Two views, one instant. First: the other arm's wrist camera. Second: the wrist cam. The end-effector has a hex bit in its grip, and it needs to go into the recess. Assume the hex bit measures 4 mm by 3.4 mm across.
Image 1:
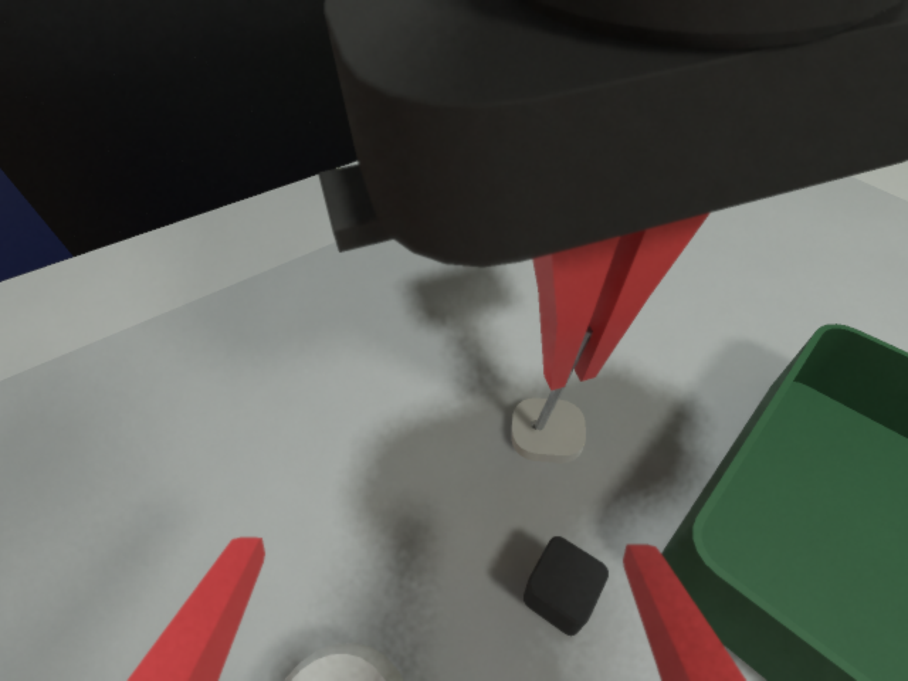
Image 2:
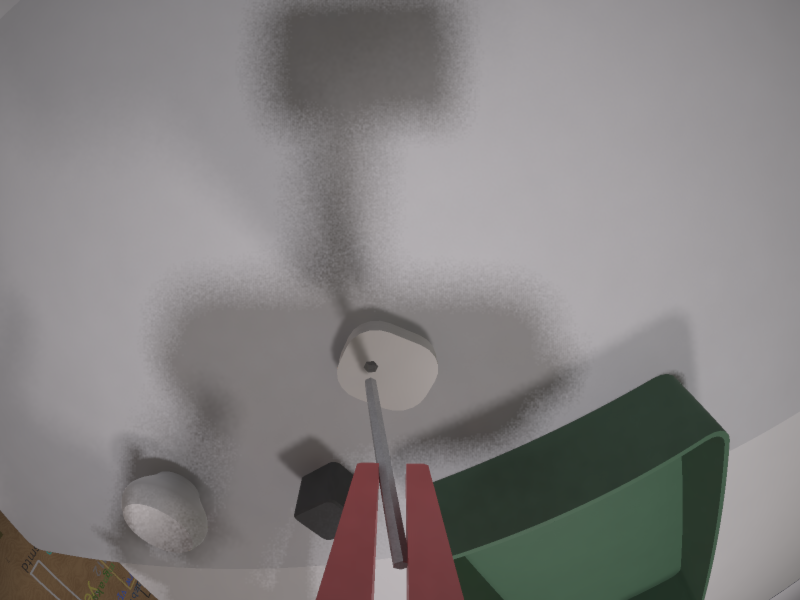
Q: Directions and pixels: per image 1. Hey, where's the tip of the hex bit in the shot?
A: [539, 426]
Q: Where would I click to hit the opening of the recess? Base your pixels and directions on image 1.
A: [535, 424]
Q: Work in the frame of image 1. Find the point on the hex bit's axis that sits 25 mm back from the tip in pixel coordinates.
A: [554, 395]
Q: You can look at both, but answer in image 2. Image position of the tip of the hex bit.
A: [370, 381]
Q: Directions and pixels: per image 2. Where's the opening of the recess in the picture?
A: [370, 366]
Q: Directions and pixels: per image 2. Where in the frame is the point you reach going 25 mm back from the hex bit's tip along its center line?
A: [379, 436]
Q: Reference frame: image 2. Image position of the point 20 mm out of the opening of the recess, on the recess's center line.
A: [368, 403]
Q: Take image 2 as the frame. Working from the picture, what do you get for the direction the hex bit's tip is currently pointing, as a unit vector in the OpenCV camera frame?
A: [-0.15, -0.43, 0.89]
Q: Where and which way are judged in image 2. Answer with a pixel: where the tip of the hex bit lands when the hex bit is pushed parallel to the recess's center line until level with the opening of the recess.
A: [370, 375]
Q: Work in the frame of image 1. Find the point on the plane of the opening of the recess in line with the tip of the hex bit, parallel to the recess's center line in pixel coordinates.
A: [538, 431]
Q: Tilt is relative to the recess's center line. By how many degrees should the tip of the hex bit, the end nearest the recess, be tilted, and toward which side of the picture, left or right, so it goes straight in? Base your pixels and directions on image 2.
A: 8° to the right
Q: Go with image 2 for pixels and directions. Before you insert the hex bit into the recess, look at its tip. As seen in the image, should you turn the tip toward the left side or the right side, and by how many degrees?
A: The right side, 8 degrees
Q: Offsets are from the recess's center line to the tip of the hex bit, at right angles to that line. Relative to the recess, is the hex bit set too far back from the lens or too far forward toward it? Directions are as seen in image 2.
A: Too far back from the lens, 3.4 mm.
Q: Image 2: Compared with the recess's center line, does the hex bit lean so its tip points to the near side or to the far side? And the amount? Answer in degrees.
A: 3° to the near side
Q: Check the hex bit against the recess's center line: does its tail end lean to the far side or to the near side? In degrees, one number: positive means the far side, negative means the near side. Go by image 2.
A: 3
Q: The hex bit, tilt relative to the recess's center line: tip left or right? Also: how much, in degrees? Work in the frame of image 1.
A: 8° left
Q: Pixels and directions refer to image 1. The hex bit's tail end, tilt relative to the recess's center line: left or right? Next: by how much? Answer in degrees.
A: 8° right
